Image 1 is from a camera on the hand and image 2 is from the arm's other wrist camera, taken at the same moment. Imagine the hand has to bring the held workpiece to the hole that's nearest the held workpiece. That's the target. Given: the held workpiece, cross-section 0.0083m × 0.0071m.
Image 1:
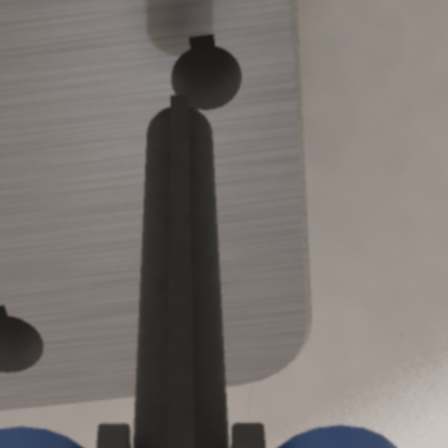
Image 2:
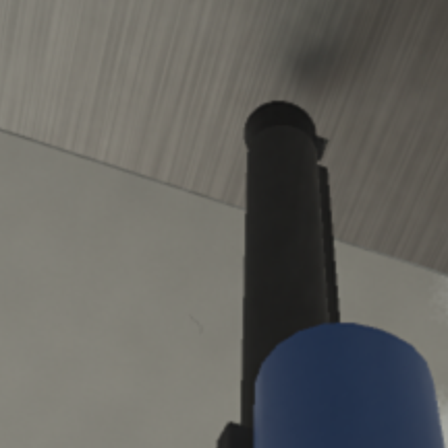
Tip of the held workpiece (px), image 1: (179, 136)
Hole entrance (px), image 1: (206, 78)
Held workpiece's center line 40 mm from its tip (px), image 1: (180, 373)
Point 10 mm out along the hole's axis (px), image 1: (209, 126)
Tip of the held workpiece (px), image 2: (281, 158)
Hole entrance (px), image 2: (280, 135)
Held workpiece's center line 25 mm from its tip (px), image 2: (285, 298)
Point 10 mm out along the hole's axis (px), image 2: (271, 178)
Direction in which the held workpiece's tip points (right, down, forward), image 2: [-0.01, -0.68, 0.73]
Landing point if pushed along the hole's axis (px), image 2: (291, 109)
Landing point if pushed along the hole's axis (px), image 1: (177, 80)
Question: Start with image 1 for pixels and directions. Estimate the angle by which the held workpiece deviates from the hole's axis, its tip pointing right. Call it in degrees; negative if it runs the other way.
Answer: 1
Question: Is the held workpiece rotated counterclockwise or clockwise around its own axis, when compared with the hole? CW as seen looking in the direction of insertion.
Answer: Clockwise
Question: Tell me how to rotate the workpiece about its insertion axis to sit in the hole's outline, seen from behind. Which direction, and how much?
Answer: Counterclockwise, 7 degrees
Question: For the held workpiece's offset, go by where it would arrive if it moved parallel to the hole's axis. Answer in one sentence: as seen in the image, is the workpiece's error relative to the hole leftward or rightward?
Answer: Its error is leftward.
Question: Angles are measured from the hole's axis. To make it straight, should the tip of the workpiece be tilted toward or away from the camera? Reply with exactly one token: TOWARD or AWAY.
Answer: TOWARD
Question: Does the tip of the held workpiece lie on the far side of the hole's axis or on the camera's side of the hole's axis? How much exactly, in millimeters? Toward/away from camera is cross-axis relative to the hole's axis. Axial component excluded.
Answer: 0 mm
